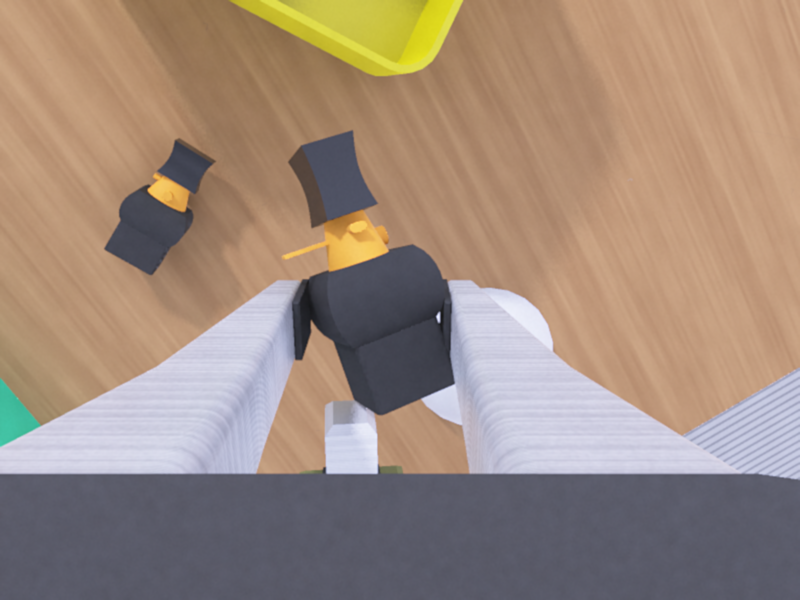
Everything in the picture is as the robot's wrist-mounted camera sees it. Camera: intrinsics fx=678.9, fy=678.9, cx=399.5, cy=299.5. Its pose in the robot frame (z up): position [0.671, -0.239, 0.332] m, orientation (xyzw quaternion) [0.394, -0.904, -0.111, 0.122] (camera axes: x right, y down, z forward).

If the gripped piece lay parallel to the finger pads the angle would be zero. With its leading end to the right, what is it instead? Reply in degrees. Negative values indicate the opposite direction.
19

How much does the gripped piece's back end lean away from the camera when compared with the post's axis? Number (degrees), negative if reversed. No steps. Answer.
12

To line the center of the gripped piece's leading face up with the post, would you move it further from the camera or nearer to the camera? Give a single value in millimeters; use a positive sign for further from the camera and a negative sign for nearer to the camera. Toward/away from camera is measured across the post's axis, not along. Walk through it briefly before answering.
Leading end at [404, 391], post at [349, 411]
Gap along the axis ≈ 5.8 mm
Pushed straight on, it lands at [404, 415]
Its miss has a component of 4.9 px nearer to the camera
Scale that way ≈ 2.13 px/mm
Offset = 4.9 / 2.13 = 2.3 mm
Answer: 2.3

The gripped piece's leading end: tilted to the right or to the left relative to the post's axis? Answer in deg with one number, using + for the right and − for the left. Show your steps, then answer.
Leading end at [404, 391]
50 mm back along its center line: [327, 171]
If it were straight, that would be at [404, 159]
The difference has a component of 77.2 px to the left
At about 4.94 px/mm, that's 77.2 / 4.94 = 15.6 mm
Its back end leans asin(15.6 / 50) = 18° that way, so its leading end points to the right
Answer: 18

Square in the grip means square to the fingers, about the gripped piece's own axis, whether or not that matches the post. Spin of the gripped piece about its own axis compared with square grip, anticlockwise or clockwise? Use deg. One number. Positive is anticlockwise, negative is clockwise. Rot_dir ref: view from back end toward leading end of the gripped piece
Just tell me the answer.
19

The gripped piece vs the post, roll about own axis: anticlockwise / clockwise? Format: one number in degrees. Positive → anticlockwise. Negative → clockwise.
15

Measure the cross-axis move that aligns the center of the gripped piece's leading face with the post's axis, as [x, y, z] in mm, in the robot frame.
[7.8, 8.8, -3.4]

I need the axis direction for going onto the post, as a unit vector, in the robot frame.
[-0.75, 0.66, -0.02]

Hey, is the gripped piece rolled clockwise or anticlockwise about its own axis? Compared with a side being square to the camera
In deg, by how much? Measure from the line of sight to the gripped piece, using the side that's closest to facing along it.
14° anticlockwise

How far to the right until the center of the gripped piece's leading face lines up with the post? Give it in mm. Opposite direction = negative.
-12.1

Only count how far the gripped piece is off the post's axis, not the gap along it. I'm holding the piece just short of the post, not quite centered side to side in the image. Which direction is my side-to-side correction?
Leftward.
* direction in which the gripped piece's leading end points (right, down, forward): [0.32, 0.94, 0.11]
